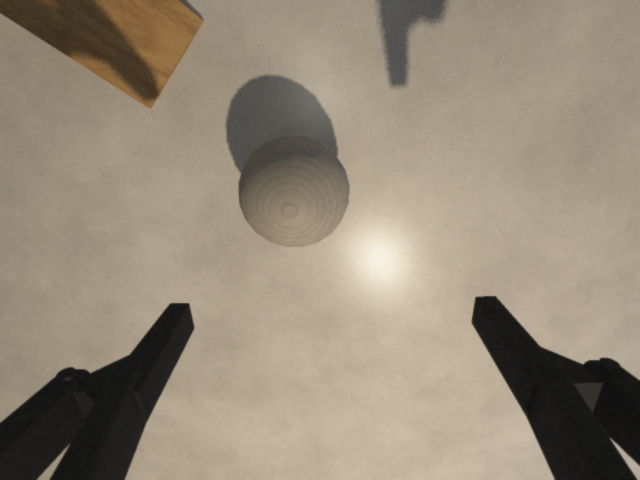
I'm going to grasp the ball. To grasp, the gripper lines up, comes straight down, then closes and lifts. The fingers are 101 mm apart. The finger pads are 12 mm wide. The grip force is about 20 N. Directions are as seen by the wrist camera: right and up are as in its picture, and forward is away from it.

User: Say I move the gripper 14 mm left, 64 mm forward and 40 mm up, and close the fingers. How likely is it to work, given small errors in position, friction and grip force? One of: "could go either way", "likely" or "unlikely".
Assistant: likely

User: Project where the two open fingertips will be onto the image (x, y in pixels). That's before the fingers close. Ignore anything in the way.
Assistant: (206, 217) and (396, 211)

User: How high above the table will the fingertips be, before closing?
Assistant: 32 mm

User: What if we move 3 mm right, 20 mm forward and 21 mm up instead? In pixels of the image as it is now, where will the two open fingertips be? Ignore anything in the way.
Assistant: (216, 256) and (460, 250)

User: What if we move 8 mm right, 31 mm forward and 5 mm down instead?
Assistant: (233, 312) and (462, 307)

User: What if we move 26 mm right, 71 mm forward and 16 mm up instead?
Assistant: (282, 261) and (467, 257)

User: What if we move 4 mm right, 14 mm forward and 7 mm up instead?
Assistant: (214, 292) and (469, 286)

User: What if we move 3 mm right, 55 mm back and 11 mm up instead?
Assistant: (120, 317) and (593, 306)

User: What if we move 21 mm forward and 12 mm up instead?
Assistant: (208, 277) and (452, 271)

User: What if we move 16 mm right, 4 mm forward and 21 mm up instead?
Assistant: (239, 256) and (512, 249)

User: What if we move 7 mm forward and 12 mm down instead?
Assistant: (198, 344) and (465, 339)
